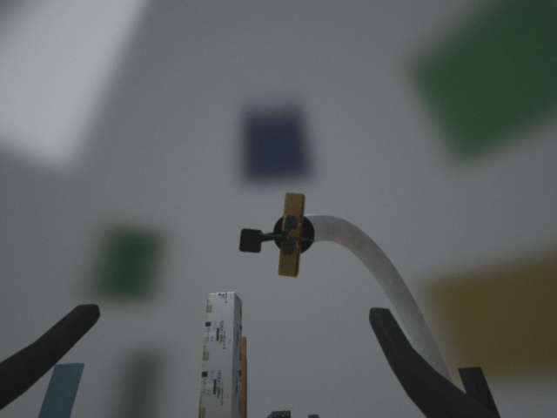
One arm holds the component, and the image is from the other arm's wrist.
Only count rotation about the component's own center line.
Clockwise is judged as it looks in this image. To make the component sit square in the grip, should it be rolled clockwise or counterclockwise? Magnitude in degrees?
2° counterclockwise
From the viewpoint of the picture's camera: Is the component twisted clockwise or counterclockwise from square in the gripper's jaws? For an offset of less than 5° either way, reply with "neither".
neither
